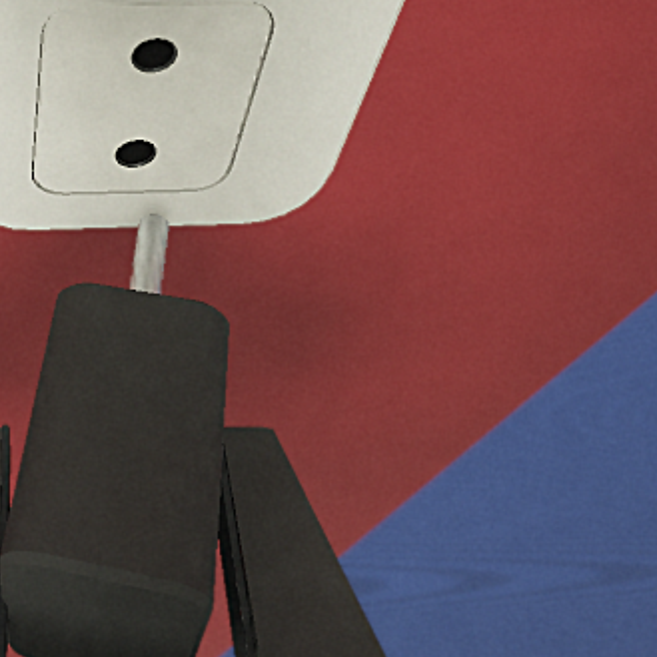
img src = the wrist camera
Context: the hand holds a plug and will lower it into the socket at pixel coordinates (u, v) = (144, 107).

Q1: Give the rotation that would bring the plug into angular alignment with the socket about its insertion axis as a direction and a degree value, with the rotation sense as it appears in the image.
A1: clockwise 3 deg
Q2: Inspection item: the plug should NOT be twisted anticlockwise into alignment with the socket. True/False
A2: True
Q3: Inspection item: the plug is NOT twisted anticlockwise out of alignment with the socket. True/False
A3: False
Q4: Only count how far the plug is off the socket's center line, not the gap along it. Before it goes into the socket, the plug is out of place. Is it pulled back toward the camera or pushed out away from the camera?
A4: Pushed out
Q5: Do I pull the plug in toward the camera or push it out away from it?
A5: Pull it in toward the camera, 31.3 mm.
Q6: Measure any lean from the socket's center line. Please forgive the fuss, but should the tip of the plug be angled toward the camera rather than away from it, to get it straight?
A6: Yes
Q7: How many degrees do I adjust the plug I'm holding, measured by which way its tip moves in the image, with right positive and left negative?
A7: -15°
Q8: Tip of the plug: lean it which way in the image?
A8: Left
